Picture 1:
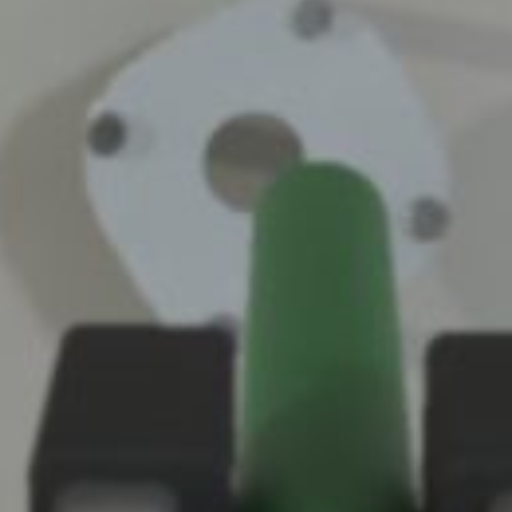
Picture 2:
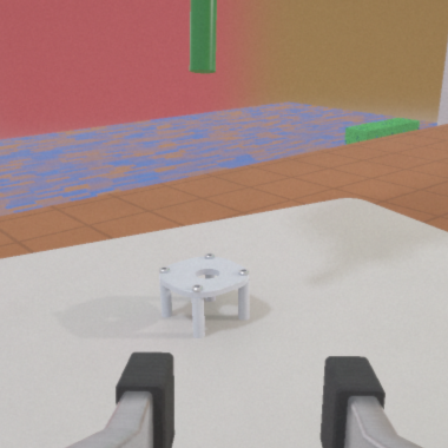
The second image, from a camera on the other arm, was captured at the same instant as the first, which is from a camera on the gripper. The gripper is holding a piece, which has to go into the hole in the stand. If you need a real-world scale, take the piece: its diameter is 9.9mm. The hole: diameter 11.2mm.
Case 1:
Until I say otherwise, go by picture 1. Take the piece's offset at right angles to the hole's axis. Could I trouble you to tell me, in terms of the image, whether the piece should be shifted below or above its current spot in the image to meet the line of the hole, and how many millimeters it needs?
Below, 3.5 mm
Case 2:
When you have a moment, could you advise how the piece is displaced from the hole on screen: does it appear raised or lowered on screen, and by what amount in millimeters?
Raised, 3.5 mm
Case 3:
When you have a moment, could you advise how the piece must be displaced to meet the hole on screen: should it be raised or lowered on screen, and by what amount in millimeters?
Lowered, 3.5 mm
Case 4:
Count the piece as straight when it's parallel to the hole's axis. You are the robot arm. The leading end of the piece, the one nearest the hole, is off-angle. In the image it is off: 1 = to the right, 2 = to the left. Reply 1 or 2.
1
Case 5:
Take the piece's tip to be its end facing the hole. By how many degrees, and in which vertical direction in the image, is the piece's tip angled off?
13° up
